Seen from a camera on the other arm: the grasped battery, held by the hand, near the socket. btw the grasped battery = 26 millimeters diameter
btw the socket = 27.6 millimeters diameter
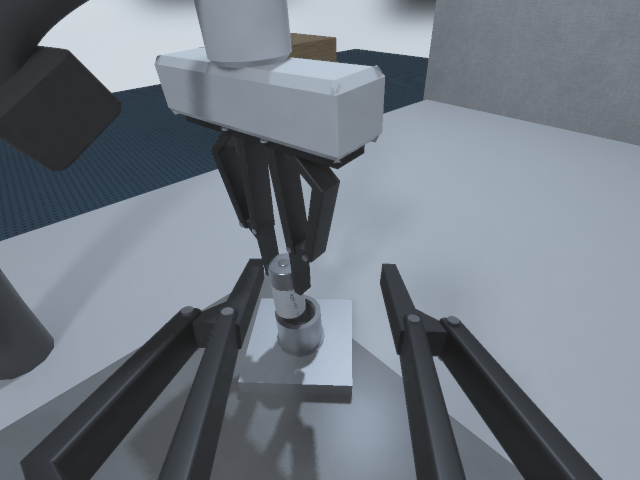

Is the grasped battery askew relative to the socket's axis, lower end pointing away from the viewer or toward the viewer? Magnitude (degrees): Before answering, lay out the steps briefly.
Lower end at (290, 307)
50 mm back along its center line: (283, 263)
If it were straight, that would be at (284, 263)
The difference has a component of 0.4 px away from the viewer
At about 0.83 px/mm, that's 0.4 / 0.83 = 0.5 mm
Its tail end leans asin(0.5 / 50) = 1° that way, so its lower end points toward the viewer
So: toward, 1 deg
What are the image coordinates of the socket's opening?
(297, 311)
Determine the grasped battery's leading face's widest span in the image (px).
30 px
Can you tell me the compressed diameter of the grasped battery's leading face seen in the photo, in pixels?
22 px
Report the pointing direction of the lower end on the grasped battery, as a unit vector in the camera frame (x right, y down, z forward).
[0.04, 0.80, 0.60]
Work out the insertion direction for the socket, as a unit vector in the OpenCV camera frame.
[0.04, 0.79, 0.61]
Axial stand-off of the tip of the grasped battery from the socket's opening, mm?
6.2 mm
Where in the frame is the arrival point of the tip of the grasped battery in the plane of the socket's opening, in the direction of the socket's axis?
(291, 312)
